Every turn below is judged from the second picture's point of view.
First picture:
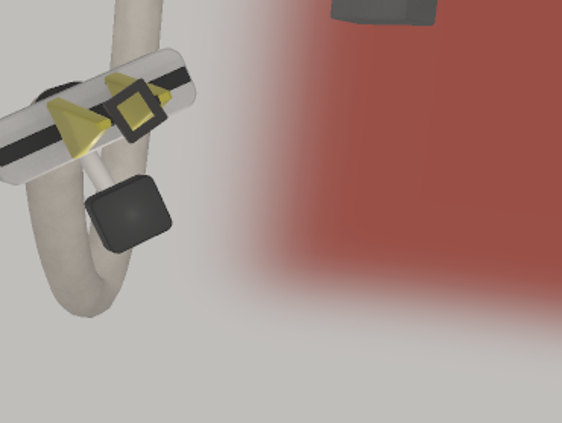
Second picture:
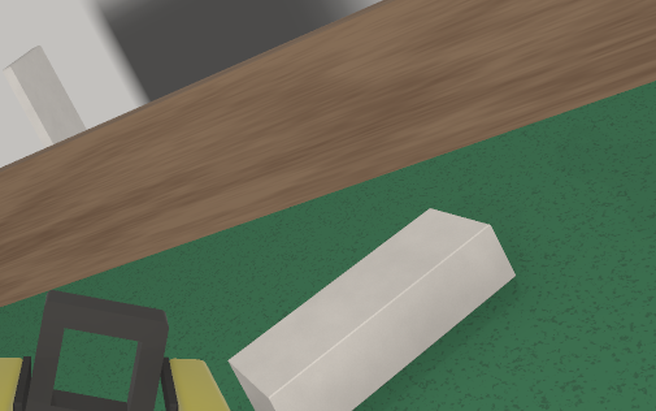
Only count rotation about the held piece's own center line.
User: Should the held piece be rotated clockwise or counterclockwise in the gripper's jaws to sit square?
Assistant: counterclockwise

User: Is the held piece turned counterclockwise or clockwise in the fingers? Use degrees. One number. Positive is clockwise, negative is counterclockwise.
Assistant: +10
